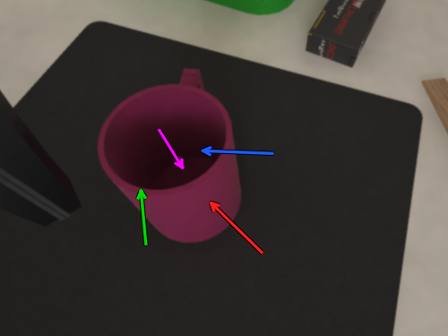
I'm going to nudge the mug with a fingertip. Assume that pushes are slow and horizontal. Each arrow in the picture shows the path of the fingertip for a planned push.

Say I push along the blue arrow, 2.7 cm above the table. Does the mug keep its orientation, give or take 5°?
No.

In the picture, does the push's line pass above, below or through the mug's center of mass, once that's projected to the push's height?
Above it

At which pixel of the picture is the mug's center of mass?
(186, 167)

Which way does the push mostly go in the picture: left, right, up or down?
left
